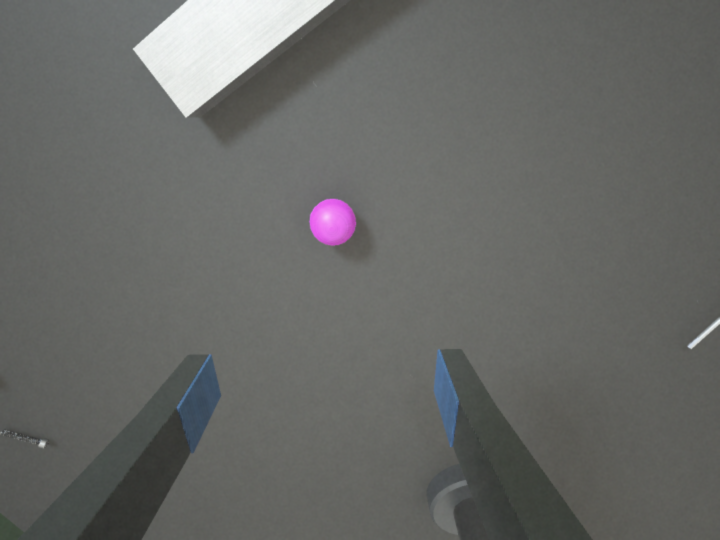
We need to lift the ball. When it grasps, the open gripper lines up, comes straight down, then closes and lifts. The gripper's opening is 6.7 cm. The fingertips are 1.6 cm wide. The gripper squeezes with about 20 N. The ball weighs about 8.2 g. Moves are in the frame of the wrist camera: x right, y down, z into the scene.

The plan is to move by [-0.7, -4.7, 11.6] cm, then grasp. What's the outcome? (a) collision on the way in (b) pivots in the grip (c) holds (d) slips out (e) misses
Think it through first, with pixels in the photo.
Open fingertips: [281, 247] and [384, 245]
Their height above the table: 2.1 cm
Way in: clear.
The fingers overlap it by 0.7 cm from their tips.
They meet a corner or a slope.
That's too steep for friction to hold.
Answer: d

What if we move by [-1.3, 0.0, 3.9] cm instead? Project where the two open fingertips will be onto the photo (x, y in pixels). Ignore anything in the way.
[225, 346] and [384, 342]

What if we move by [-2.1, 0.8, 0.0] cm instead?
[149, 401] and [368, 396]

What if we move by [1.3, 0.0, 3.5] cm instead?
[283, 349] and [447, 345]

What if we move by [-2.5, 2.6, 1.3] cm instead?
[158, 440] and [354, 435]

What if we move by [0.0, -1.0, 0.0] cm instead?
[216, 343] and [435, 338]

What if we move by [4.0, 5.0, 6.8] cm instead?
[353, 431] and [484, 428]
